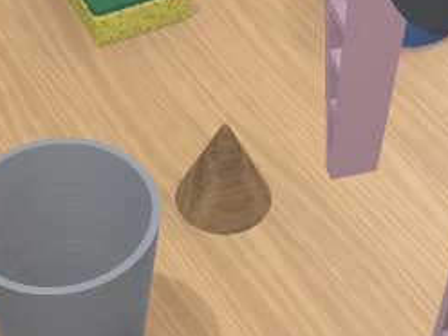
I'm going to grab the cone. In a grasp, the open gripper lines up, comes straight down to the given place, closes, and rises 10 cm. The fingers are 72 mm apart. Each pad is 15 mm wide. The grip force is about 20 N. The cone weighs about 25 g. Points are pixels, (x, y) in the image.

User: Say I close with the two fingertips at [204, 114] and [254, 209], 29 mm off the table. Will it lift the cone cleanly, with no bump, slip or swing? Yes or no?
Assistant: Yes
